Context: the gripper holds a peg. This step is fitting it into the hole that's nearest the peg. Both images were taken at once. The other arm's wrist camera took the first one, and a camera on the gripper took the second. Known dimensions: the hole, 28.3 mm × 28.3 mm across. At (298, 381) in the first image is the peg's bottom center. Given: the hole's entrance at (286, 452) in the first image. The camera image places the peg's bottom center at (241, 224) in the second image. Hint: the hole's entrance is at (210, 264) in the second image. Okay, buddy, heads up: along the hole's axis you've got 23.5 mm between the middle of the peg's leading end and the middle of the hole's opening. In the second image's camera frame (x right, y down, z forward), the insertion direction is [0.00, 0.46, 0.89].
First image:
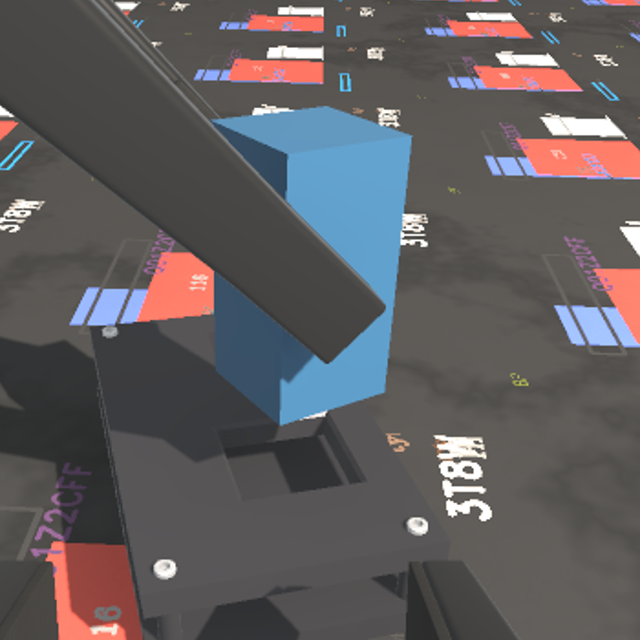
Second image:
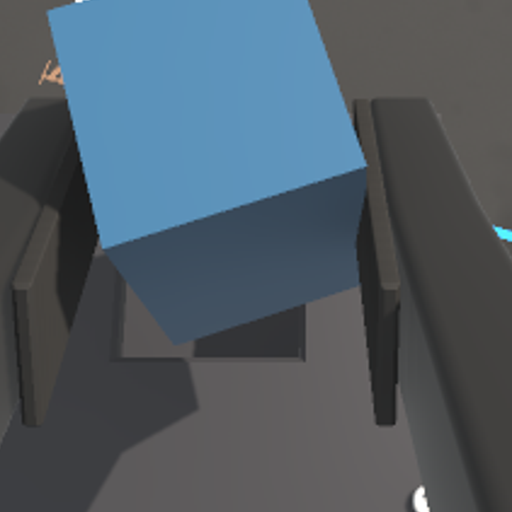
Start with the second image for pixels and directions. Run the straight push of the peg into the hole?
Not yet. Swing the peg's back end 3° right, pivoting on its bottom. Roll it 17° clockwise, as seen from its back end. Shift the peg 5.8 mm left. Then push it straight in.

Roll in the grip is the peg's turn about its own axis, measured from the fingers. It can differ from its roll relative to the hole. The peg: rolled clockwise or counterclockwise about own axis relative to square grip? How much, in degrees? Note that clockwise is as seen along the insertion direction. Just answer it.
counterclockwise, 17°
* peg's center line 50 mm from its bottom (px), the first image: (308, 145)
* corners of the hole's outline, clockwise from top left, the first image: (216, 427), (324, 412), (362, 479), (242, 498)
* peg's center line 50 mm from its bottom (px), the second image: (203, 96)
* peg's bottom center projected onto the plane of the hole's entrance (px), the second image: (246, 261)
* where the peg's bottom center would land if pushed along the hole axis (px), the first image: (294, 466)

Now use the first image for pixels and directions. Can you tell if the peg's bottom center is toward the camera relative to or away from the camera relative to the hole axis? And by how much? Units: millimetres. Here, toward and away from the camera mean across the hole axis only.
toward, 5.4 mm

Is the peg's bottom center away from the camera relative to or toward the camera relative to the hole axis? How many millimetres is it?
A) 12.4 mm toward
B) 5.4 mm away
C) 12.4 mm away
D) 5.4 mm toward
D
